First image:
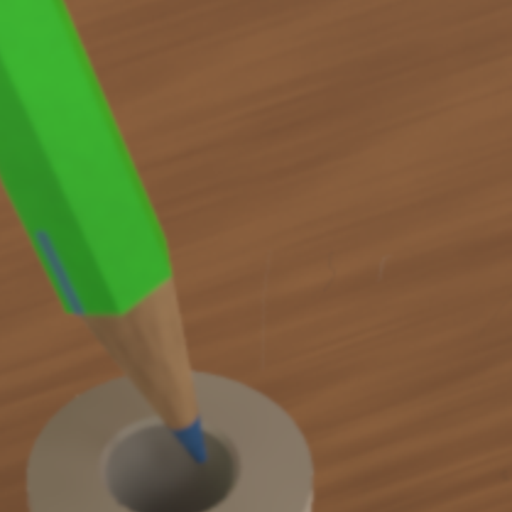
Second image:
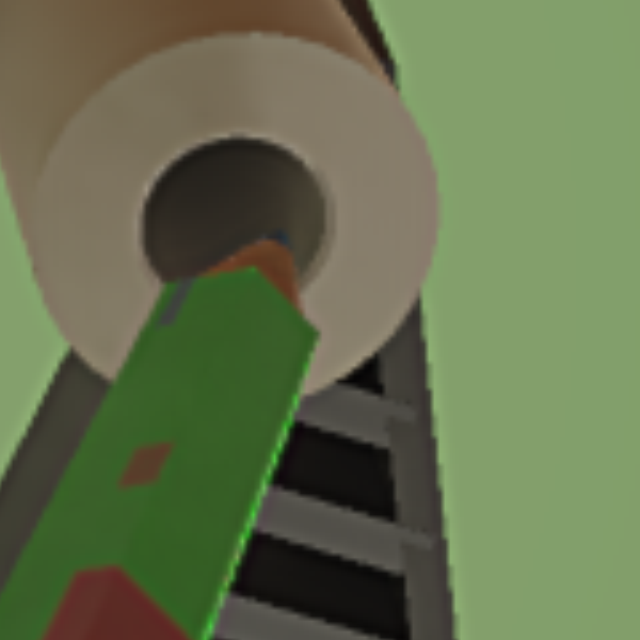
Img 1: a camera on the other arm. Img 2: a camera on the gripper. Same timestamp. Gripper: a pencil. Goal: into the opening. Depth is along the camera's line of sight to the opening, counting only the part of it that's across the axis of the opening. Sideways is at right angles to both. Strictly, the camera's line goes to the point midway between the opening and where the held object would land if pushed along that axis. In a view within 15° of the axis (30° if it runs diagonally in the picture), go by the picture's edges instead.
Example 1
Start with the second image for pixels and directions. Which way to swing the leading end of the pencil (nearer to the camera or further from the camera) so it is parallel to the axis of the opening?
nearer

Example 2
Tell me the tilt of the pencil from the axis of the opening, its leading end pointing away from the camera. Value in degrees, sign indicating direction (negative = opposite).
+12

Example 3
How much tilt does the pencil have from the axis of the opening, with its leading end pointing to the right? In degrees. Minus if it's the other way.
+14

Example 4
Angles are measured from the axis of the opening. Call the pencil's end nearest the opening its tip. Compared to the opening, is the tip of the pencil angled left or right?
Right.

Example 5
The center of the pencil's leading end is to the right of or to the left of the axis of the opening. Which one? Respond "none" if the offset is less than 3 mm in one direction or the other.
none

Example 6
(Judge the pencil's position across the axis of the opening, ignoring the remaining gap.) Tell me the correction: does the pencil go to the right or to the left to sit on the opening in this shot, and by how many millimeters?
To the left, 1.5 millimeters

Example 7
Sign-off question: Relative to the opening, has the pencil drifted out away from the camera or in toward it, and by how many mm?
Out away from the camera, 1.3 mm
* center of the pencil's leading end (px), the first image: [201, 458]
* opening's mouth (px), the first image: [169, 464]
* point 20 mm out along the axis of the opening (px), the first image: [164, 184]
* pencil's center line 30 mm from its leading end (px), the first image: [13, 49]
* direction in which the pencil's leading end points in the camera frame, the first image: [0.33, 0.85, 0.41]
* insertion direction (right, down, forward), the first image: [0.01, 0.91, 0.40]
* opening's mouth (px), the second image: [234, 226]
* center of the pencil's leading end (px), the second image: [279, 238]
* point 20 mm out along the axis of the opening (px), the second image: [327, 425]
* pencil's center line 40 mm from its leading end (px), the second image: [116, 598]
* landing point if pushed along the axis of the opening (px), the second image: [278, 236]
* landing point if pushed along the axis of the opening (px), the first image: [201, 462]
